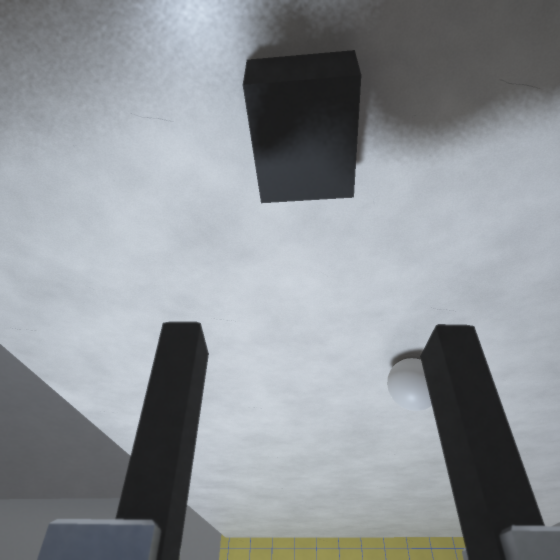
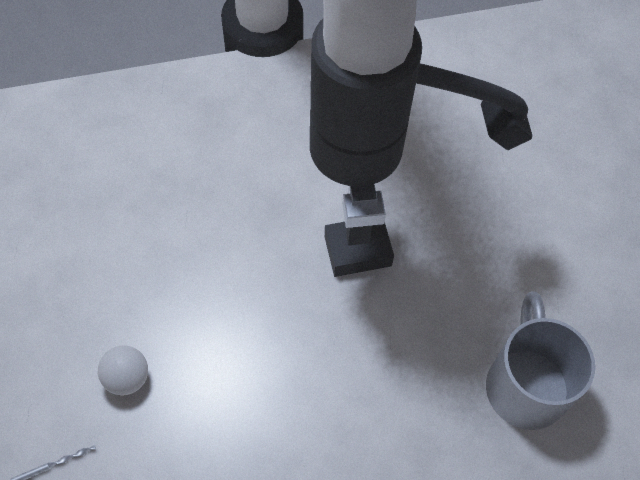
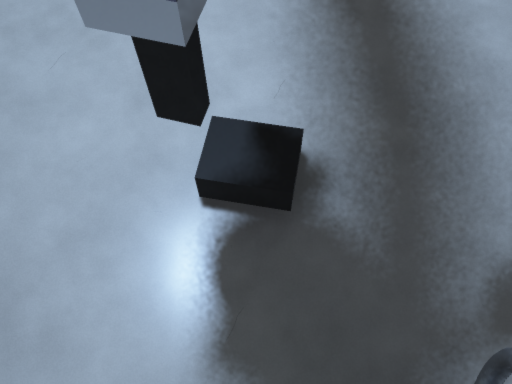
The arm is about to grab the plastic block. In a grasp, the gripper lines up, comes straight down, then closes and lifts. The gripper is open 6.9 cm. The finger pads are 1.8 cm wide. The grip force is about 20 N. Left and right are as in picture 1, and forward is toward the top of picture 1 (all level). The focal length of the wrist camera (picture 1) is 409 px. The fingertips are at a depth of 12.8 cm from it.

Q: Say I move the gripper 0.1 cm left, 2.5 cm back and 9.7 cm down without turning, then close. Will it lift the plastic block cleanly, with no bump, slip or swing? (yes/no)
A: no

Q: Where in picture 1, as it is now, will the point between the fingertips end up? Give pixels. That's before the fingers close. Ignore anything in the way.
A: (302, 202)
